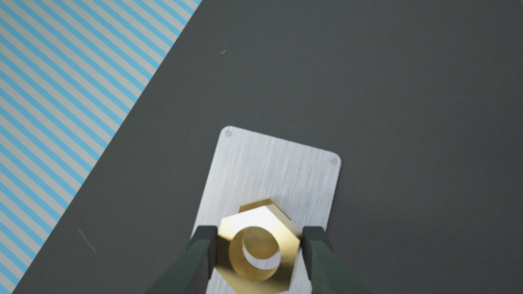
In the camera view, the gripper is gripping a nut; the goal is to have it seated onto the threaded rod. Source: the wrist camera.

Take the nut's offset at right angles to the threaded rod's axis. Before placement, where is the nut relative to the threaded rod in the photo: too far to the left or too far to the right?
It's too far to the right.

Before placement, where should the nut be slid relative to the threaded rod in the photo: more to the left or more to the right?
It should be slid more to the left.

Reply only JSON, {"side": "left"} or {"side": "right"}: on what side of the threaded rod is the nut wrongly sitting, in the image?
{"side": "right"}

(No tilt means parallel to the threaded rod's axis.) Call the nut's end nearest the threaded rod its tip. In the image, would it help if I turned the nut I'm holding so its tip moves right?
No

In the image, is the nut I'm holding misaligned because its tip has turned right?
Yes

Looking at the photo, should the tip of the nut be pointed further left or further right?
It should be pointed further left.
